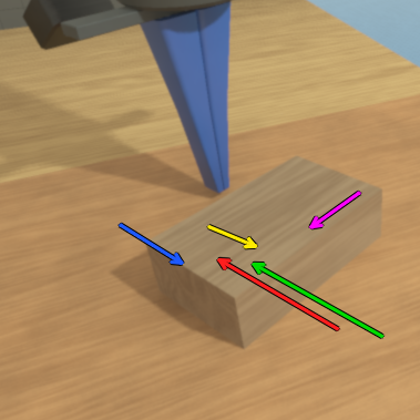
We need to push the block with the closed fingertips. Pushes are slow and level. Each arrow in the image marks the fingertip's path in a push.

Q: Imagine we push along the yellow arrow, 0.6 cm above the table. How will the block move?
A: It slides along with almost no turn.

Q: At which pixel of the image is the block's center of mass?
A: (273, 238)

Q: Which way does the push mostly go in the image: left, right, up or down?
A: right

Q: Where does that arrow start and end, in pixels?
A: From (209, 226) to (255, 246)
